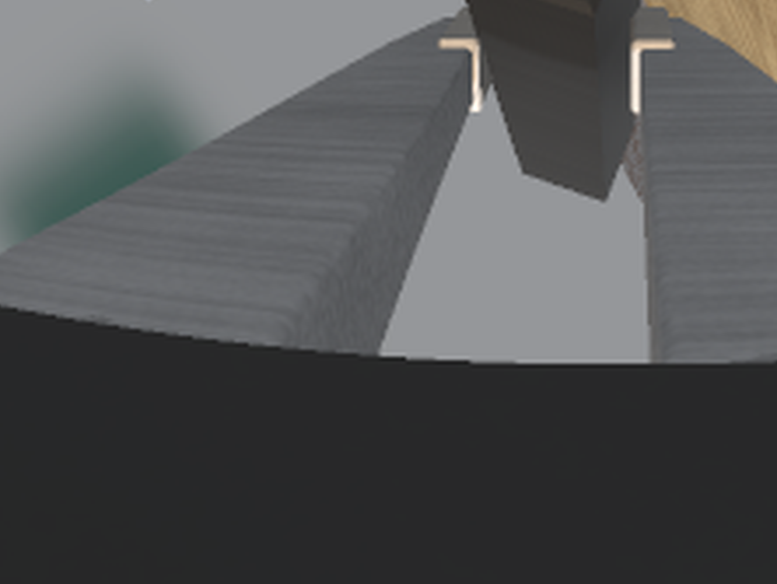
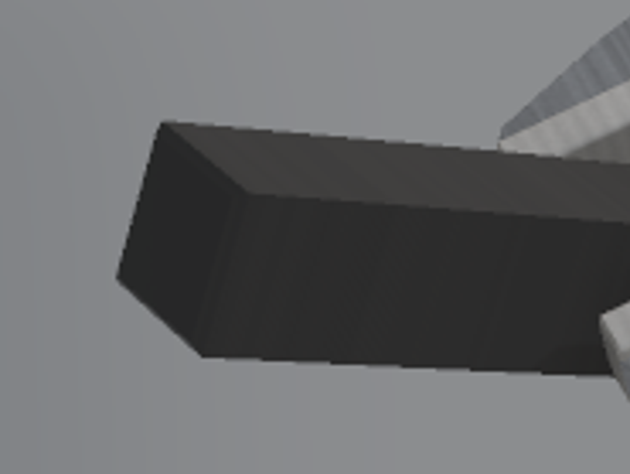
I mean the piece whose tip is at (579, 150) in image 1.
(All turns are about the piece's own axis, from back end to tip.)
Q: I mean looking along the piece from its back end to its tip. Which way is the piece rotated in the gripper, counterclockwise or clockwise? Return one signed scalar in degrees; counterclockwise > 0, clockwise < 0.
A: -19.5
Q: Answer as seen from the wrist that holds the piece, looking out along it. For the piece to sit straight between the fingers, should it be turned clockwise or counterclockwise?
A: counterclockwise
